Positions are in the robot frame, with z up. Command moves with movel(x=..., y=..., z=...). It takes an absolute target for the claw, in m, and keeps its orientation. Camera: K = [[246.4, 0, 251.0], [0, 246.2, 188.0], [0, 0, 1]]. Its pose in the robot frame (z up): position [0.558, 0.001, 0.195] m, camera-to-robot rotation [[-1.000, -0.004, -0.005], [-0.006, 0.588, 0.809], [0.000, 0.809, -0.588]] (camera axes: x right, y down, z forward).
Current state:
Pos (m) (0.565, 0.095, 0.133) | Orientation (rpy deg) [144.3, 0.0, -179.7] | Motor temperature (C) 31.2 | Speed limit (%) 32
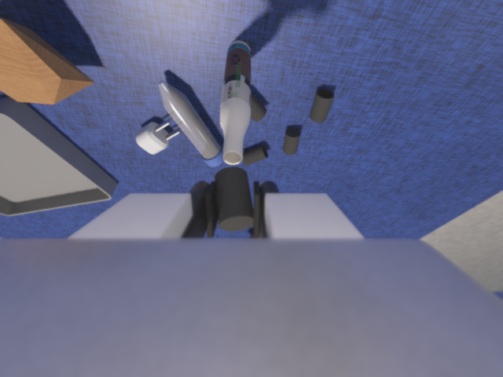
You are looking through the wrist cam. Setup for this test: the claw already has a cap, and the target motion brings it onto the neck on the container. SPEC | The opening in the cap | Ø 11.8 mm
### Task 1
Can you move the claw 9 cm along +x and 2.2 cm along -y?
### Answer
movel(x=0.655, y=0.073, z=0.133)
